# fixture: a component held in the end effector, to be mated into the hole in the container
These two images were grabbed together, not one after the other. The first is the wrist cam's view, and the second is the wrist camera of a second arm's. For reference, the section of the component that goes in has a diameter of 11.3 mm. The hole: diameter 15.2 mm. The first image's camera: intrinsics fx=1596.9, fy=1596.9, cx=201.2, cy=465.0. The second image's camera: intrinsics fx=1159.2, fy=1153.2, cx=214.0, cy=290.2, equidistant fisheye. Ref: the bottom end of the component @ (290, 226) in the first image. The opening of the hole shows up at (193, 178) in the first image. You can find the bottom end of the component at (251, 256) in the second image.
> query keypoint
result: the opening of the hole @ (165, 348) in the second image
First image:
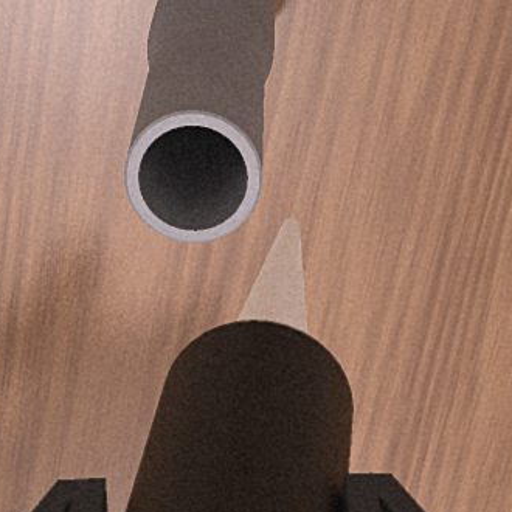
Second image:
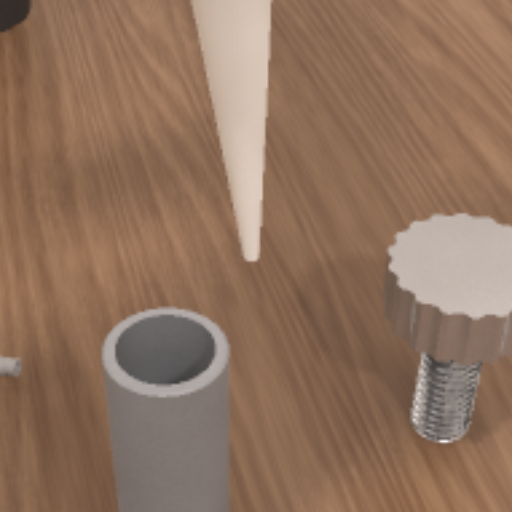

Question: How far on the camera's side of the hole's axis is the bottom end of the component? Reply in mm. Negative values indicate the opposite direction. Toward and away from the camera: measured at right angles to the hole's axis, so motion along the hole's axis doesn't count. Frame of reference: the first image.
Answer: -0.7

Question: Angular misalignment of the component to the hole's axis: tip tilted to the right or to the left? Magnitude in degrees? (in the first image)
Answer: 4 deg right
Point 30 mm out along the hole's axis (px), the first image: (181, 261)
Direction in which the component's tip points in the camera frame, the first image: [0.11, -0.49, 0.87]
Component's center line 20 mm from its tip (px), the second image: (242, 144)
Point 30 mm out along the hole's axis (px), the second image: (157, 186)
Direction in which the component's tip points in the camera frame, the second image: [0.08, 0.73, 0.68]
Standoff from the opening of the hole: 14.3 mm
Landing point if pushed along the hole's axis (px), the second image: (250, 328)
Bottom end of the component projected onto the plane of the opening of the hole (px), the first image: (290, 188)

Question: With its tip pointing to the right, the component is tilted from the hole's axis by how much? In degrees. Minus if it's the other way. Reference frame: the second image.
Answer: 4

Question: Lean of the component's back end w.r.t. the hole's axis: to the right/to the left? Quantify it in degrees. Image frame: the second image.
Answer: 4 deg left
